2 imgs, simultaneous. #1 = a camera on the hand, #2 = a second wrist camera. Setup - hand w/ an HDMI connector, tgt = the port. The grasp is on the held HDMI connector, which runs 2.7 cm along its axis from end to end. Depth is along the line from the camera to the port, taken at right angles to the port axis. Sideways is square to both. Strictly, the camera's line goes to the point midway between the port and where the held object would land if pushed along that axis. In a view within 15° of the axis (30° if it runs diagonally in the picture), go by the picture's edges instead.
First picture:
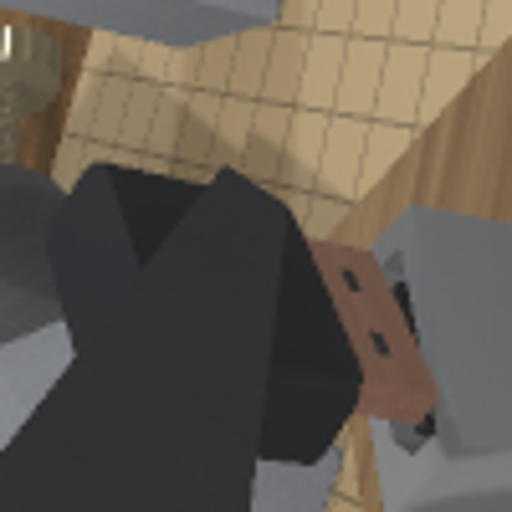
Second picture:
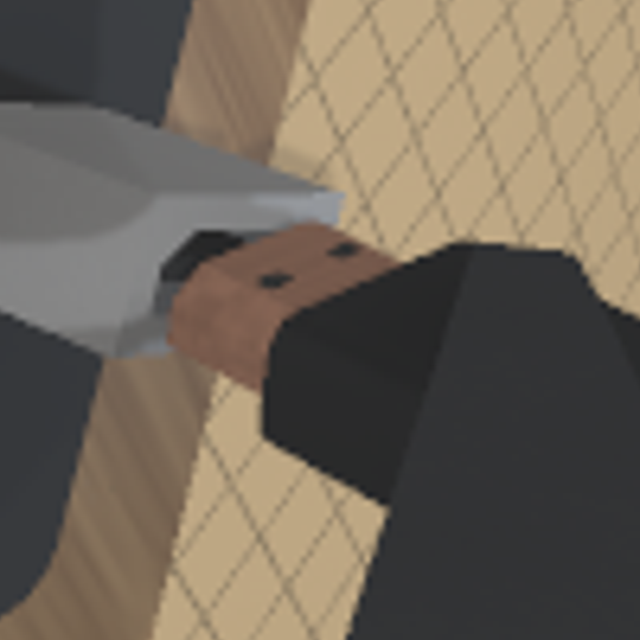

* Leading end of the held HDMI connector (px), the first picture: (391, 344)
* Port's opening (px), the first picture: (399, 354)
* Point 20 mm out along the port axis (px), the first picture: (173, 323)
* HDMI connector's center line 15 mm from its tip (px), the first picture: (235, 315)
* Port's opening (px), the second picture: (236, 270)
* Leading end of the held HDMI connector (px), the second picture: (251, 273)
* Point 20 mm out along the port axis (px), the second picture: (518, 380)
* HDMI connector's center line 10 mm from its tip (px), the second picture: (381, 339)
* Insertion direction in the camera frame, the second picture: [-0.83, -0.19, 0.52]
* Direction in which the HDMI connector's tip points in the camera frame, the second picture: [-0.80, -0.26, 0.54]
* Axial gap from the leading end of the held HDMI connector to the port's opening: 1 mm
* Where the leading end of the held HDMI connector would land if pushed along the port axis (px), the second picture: (243, 270)
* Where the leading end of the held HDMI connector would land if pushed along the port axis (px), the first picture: (397, 345)
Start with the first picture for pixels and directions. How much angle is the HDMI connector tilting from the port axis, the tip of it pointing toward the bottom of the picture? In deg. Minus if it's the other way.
+1
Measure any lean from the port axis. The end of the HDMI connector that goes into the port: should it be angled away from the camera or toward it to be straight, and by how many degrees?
Toward the camera, 4°
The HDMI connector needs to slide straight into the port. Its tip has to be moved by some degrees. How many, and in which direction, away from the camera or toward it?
4 degrees, toward the camera.
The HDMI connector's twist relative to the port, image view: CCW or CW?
CCW
